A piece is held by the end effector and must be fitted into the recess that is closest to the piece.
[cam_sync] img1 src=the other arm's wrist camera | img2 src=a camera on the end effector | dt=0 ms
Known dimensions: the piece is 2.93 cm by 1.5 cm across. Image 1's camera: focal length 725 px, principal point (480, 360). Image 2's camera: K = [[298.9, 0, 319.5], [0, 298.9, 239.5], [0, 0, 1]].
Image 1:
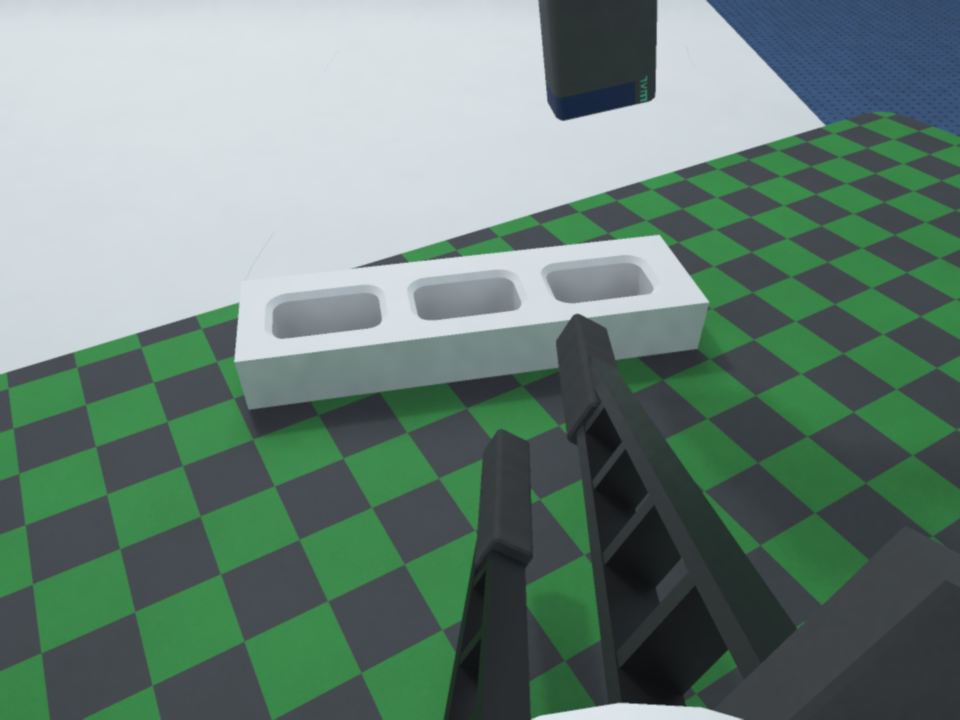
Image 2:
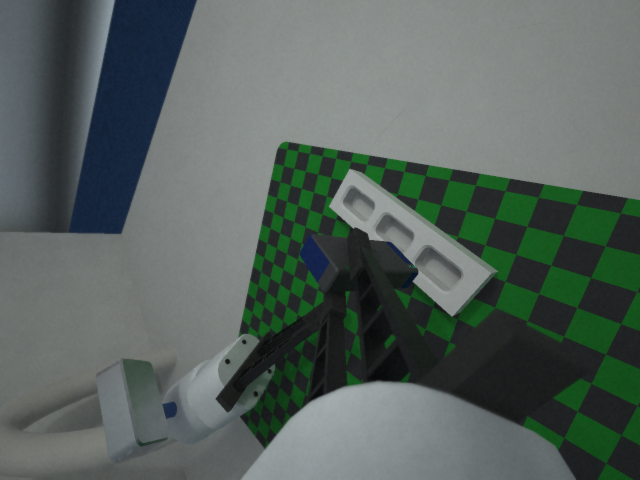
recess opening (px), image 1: (600, 278)
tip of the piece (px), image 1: (600, 101)
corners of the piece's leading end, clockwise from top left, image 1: (549, 102), (638, 81), (654, 100), (560, 121)
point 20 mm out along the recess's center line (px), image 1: (606, 226)
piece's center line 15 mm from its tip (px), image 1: (598, 50)
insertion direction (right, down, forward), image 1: [0.00, 0.76, 0.65]
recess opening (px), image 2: (435, 269)
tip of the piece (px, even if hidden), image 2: (398, 264)
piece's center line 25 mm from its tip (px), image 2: (371, 263)
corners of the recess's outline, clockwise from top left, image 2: (426, 244), (463, 274), (446, 294), (411, 264)
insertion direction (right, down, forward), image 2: [0.67, 0.01, 0.74]
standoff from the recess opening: 59 mm
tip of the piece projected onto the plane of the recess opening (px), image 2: (434, 260)
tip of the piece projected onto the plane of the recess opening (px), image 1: (582, 271)
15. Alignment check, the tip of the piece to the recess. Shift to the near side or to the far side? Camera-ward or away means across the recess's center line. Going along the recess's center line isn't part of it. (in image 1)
near side
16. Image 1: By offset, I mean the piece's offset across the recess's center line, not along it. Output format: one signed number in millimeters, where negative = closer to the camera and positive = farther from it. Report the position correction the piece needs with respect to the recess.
-3
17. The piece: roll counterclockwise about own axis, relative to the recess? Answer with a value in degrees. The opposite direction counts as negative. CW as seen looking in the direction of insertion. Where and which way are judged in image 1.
-2
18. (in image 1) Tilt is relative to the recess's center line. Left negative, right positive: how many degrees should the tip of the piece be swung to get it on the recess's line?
-8°
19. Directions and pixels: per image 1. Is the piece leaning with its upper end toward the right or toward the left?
Its upper end is leaning toward the left.
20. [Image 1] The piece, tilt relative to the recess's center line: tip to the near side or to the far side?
far side
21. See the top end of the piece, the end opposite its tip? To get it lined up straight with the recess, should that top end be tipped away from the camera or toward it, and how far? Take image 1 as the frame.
Away from the camera, 6 degrees.
